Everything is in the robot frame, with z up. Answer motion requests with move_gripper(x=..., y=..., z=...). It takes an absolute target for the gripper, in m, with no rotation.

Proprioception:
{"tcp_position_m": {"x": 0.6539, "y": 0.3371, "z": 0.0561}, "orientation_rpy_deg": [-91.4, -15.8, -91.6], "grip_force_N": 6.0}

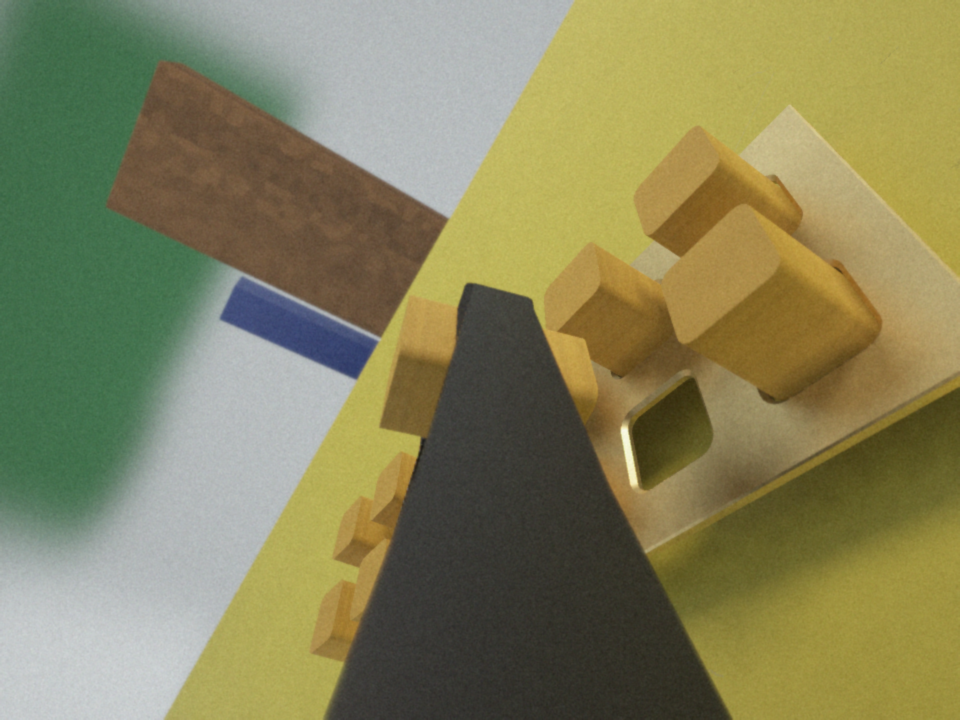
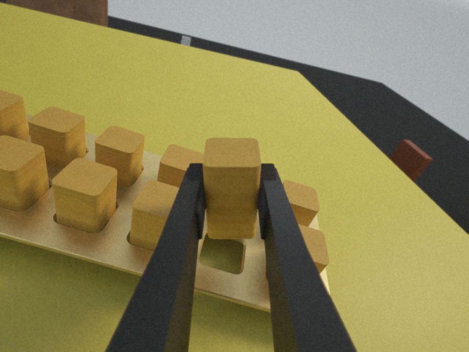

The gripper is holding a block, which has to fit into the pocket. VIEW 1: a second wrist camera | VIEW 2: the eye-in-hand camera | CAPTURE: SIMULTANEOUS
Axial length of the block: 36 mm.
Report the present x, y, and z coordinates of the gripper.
{"x": 0.6539, "y": 0.3371, "z": 0.0561}
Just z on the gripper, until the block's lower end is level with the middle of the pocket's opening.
move_gripper(x=0.6539, y=0.3371, z=0.0327)
